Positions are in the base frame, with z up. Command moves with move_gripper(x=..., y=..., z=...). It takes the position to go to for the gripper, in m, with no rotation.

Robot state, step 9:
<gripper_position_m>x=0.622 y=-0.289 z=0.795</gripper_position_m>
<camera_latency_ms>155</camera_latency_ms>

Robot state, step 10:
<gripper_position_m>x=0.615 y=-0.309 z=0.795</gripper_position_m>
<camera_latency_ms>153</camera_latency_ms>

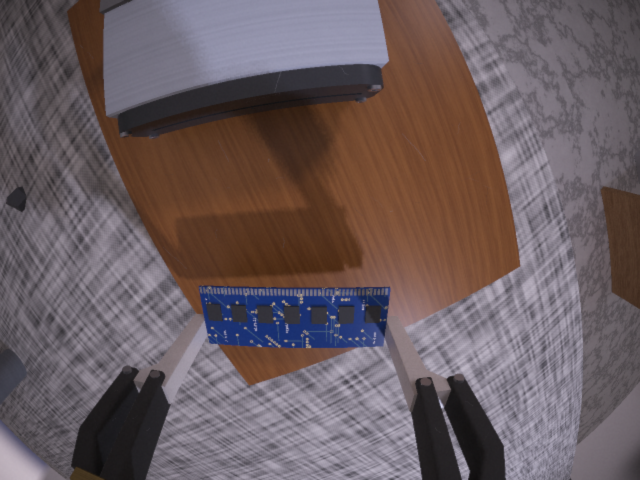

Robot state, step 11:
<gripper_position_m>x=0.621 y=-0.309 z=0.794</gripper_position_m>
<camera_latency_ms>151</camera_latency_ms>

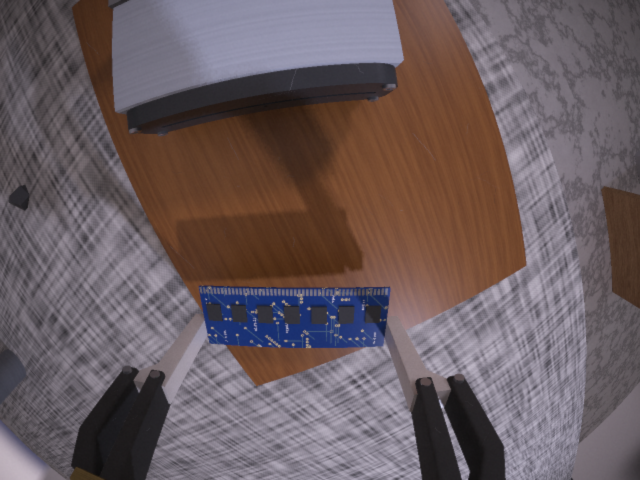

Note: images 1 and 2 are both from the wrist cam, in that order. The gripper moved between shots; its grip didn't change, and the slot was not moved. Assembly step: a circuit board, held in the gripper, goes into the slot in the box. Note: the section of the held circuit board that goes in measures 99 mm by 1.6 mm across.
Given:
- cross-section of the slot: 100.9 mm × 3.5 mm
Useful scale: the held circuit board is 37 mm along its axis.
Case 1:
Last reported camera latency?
151 ms
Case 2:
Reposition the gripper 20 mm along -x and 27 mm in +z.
move_gripper(x=0.601, y=-0.309, z=0.821)
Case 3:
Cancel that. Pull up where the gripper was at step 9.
x=0.622 y=-0.289 z=0.795
